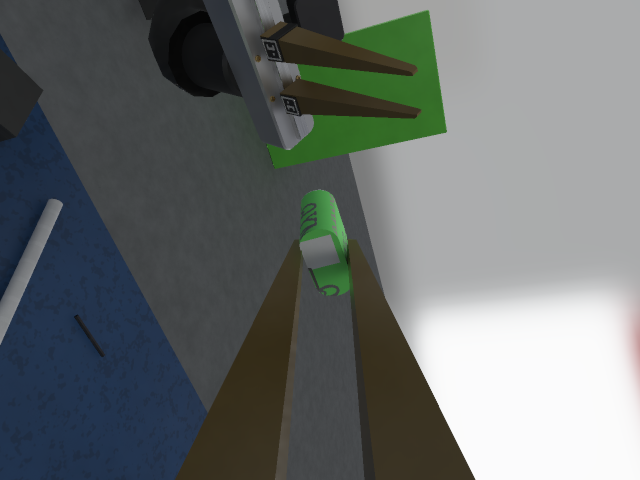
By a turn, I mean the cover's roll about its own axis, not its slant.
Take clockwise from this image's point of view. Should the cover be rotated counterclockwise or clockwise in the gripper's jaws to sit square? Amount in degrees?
clockwise, 17 degrees
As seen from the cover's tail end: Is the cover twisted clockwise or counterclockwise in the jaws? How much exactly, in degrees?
counterclockwise, 17 degrees
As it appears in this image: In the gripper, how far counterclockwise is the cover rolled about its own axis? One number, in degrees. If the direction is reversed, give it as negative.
17
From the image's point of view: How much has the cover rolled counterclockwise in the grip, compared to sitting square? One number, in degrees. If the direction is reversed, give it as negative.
17
